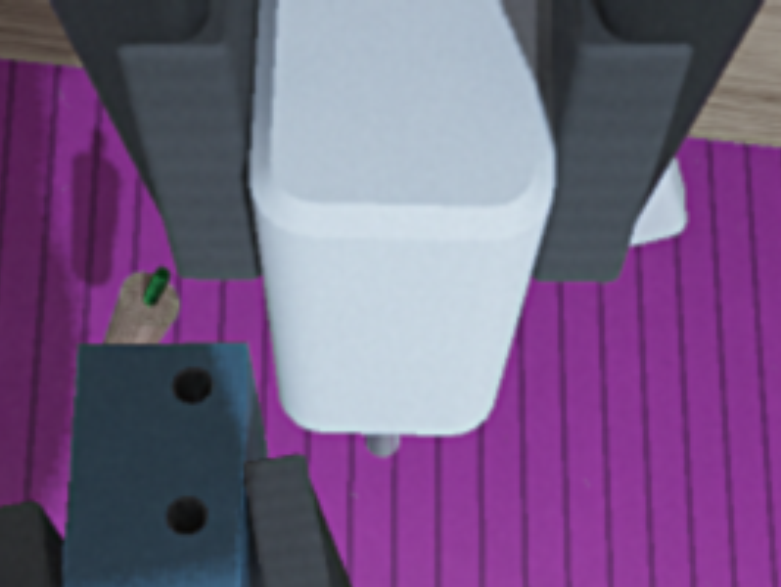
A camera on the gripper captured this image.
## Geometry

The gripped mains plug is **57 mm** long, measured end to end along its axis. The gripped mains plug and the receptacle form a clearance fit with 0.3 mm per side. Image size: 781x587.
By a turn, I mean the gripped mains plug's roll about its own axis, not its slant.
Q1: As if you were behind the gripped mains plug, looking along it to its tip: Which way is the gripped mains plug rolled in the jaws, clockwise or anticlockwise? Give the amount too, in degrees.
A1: 0 degrees

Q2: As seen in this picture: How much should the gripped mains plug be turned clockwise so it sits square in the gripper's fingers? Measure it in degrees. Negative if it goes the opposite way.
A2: 0
